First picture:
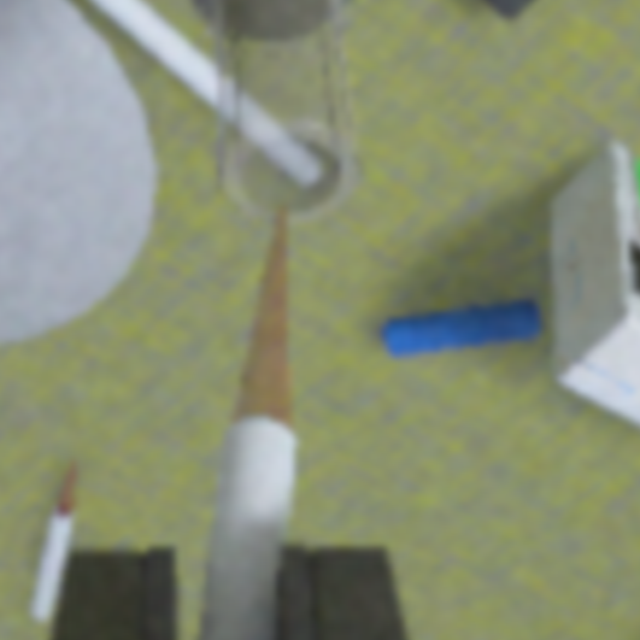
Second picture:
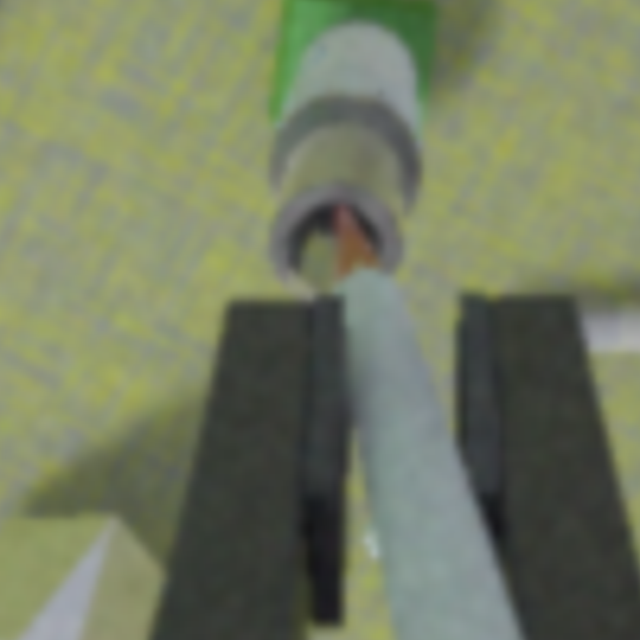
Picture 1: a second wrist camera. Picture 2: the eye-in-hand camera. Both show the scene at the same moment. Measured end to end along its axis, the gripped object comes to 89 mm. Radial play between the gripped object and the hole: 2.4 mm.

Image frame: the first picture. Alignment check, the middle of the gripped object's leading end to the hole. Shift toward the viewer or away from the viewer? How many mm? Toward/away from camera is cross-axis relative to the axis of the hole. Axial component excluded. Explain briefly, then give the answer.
The first picture: tip at (281, 210), hole at (289, 176)
The second picture: tip at (341, 208), hole at (334, 248)
Let g be the gap along the axis, d the offset away from the first picture's camera, and s the offset to the right in the first picture
s ≈ -1.1 mm
In the first picture it looks 3.2 mm out along the axis: 0.67 g + 0.74 d = 3.2
In the second picture it looks -4.1 mm out along the axis: 0.3 g - 0.93 d + 0.21 s = -4.1
Solving: g = 0.1 mm, d = 4.2 mm
Answer: 4.2 mm toward
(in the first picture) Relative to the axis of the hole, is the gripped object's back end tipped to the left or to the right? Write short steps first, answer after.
Tip at (281, 210)
30 mm back along its center line: (257, 455)
If it were straight, that would be at (296, 459)
The difference has a component of 38.7 px to the left
At about 11.93 px/mm, that's 38.7 / 11.93 = 3.2 mm
Its back end leans asin(3.2 / 30) = 6° that way, so its tip points to the right
Answer: left
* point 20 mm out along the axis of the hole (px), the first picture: (301, 333)
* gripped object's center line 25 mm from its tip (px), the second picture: (363, 290)
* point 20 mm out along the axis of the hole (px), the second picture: (325, 314)
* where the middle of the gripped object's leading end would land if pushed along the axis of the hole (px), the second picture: (341, 208)
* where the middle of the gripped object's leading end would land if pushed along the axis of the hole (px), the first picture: (281, 208)
